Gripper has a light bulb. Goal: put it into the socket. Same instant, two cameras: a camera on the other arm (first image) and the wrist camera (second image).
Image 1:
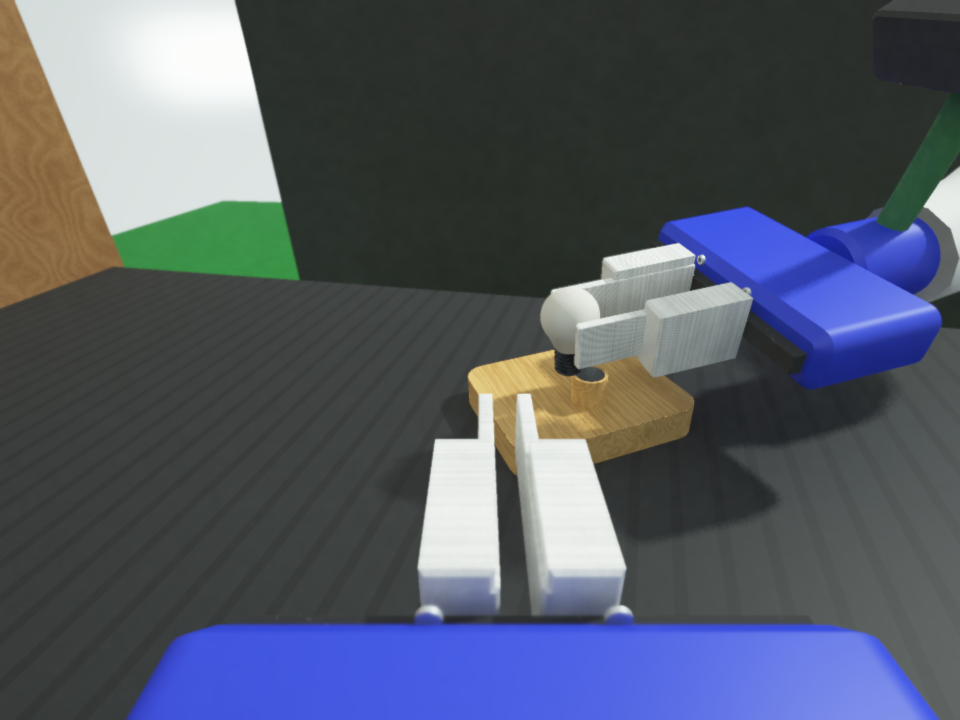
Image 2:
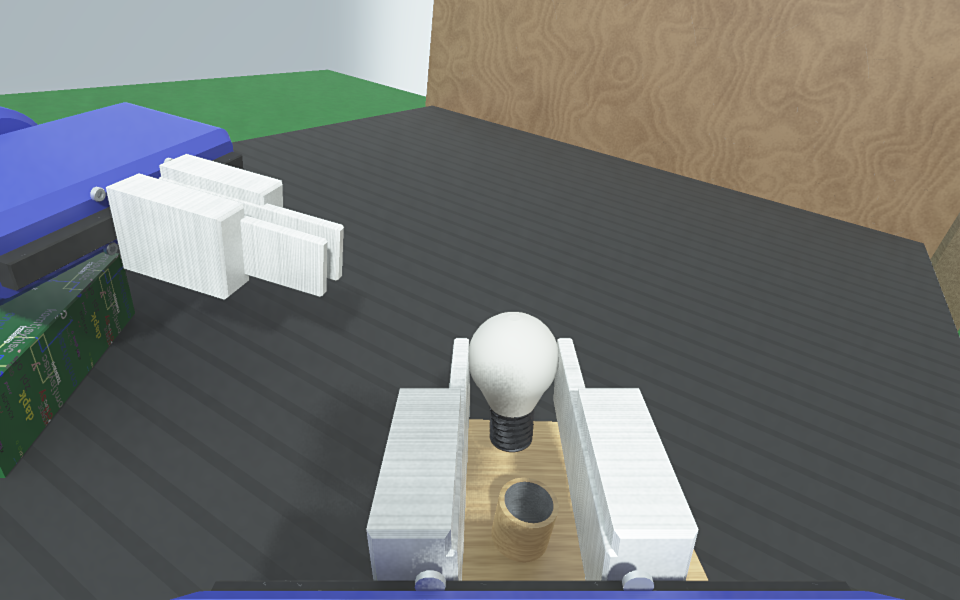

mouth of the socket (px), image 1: (590, 374)
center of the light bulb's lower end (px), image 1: (568, 367)
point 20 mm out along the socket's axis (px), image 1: (592, 339)
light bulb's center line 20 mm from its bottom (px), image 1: (569, 334)
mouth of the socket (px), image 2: (528, 501)
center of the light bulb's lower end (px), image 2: (511, 438)
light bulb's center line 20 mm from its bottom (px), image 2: (512, 386)
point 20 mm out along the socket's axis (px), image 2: (541, 455)
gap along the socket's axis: 10.1 mm
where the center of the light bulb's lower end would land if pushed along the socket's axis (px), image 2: (506, 460)
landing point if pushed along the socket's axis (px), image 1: (567, 385)
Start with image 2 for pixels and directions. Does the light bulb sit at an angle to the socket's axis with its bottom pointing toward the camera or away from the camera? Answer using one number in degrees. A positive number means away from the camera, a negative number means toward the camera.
-2
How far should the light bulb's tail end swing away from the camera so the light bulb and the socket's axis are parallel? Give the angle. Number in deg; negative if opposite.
-2
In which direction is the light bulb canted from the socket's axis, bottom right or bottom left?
right
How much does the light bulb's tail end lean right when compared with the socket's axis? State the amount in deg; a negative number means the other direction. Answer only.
-9
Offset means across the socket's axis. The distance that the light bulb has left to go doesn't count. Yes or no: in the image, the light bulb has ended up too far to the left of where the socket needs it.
Yes
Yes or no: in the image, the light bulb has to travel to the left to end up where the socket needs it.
No
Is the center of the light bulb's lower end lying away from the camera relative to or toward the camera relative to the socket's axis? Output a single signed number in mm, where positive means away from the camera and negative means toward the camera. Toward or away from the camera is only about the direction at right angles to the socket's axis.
13.4
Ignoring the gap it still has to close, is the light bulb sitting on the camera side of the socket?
No
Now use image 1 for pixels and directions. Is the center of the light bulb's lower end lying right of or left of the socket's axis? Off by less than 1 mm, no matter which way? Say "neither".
left
